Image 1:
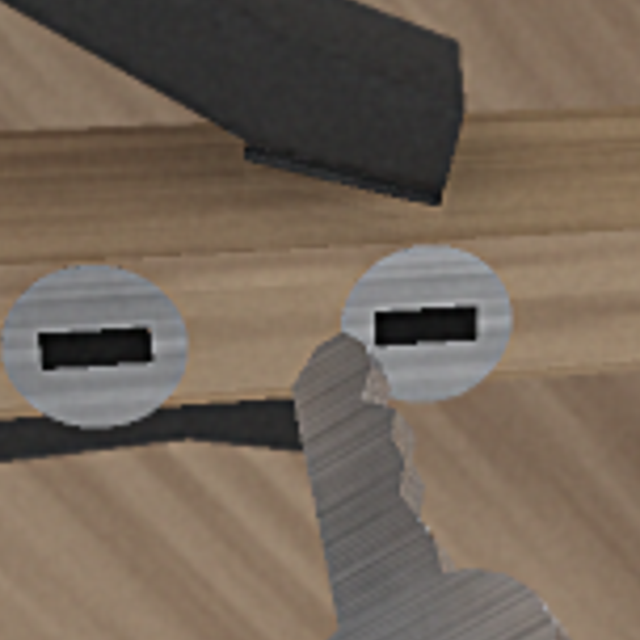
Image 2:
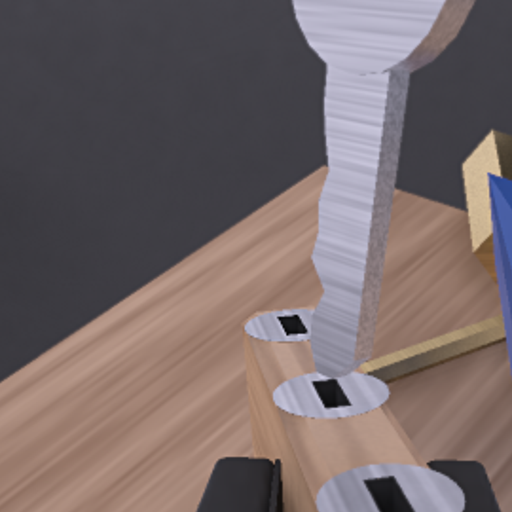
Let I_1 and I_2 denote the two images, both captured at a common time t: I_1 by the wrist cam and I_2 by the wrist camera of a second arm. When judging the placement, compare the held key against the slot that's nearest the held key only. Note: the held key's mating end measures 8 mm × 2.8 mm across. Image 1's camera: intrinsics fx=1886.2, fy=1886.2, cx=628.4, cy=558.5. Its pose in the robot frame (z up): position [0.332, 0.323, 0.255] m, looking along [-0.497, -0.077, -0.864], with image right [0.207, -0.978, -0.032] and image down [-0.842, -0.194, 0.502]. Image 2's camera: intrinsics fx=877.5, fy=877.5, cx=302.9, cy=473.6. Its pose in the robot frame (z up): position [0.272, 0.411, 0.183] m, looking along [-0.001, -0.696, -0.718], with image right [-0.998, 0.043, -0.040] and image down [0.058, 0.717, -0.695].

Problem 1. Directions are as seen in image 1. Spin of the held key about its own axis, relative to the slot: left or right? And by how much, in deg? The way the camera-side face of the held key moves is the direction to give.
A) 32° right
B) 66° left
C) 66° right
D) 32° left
D
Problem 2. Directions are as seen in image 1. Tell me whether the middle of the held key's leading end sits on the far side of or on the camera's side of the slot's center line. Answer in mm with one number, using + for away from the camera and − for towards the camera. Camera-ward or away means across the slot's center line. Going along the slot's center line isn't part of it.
-3.4
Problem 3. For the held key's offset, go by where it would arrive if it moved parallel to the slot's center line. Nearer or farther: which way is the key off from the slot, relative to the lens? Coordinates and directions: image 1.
Nearer
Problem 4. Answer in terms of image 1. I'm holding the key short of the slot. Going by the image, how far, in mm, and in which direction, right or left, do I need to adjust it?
7.1 mm, right
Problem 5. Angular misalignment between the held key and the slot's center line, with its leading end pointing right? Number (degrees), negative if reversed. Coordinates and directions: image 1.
3
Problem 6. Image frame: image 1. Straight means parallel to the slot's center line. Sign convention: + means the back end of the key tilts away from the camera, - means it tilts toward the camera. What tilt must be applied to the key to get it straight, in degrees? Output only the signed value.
-8
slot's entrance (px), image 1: (427, 325)
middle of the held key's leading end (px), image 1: (340, 350)
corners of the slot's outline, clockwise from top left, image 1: (374, 311), (478, 304), (478, 339), (375, 346)
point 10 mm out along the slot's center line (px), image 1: (449, 382)
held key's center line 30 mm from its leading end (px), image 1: (401, 612)
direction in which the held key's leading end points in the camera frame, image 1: [-0.24, -0.65, 0.72]
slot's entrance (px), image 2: (330, 393)
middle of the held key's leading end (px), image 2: (332, 373)
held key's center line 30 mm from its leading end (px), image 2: (367, 72)
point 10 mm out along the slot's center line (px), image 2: (327, 313)
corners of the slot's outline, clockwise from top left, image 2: (311, 382), (336, 379), (351, 405), (325, 409)
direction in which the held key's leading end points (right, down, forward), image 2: [-0.09, 0.88, 0.46]
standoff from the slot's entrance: 5.8 mm
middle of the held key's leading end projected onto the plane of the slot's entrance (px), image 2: (334, 421)
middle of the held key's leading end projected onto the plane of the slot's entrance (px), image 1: (330, 317)
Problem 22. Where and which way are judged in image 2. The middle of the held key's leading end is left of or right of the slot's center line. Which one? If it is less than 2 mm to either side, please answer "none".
none
